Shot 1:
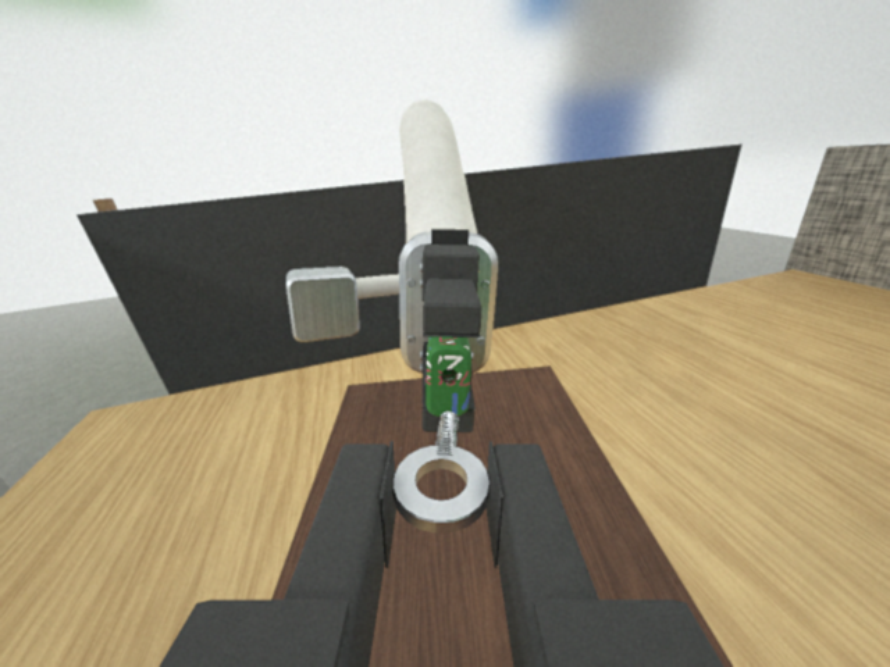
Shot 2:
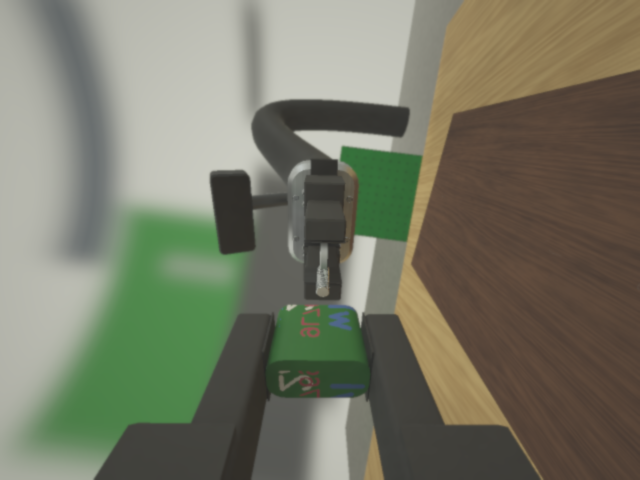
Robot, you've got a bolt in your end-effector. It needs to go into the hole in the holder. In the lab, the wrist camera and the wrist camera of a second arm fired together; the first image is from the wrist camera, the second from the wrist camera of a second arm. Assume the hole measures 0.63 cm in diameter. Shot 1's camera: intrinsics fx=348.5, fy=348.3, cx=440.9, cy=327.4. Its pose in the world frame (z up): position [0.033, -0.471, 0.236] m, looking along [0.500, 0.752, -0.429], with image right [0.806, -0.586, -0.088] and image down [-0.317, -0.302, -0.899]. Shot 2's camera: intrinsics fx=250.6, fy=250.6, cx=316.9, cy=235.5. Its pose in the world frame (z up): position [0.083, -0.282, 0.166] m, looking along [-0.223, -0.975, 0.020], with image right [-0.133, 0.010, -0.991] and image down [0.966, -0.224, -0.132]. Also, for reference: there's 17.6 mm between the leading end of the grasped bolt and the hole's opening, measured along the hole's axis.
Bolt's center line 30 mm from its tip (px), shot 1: [439, 498]
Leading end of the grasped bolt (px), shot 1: [449, 419]
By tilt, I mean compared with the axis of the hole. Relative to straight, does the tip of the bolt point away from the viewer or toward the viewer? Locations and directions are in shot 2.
away
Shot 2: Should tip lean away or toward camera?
toward
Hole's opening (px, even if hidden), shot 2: [309, 319]
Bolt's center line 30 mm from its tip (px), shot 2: [323, 255]
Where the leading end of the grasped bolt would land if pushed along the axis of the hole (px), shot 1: [448, 389]
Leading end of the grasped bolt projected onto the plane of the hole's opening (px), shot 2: [323, 319]
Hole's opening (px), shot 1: [449, 376]
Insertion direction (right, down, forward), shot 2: [0.00, 0.39, -0.92]
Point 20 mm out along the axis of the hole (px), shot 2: [311, 289]
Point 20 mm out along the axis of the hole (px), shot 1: [450, 409]
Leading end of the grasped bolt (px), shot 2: [322, 292]
